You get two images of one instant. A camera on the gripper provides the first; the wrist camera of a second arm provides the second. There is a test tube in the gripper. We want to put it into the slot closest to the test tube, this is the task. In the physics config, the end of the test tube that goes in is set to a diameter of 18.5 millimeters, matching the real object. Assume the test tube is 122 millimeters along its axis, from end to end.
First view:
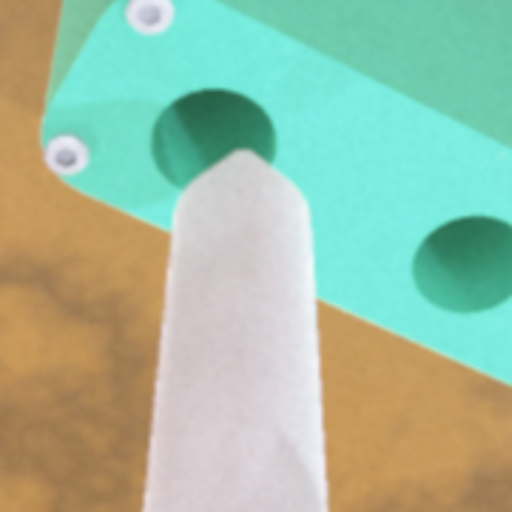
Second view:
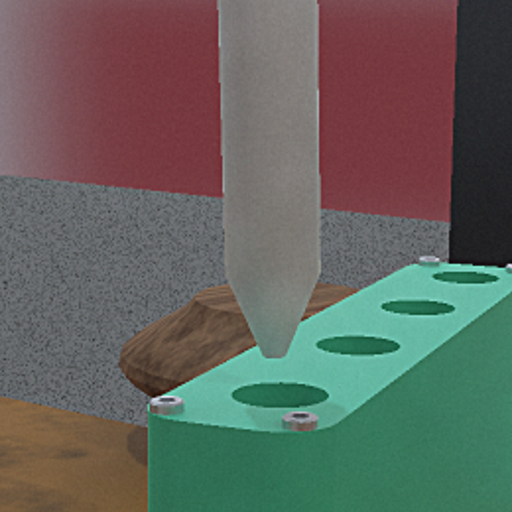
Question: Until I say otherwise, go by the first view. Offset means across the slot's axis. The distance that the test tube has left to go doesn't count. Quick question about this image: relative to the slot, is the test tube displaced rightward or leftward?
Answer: It's displaced rightward.
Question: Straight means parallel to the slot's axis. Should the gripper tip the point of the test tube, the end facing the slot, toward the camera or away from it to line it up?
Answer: Toward the camera
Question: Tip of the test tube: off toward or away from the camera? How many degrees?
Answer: Away, 2.3°
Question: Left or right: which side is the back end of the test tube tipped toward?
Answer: Left
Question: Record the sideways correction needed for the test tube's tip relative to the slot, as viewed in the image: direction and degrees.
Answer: Left, 2.5°
